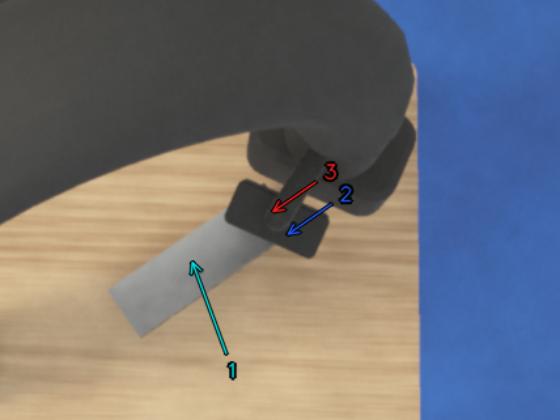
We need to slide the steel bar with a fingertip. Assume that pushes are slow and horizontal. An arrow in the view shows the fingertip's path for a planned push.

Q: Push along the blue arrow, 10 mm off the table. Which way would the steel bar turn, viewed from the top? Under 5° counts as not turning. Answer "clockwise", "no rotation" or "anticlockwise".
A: no rotation
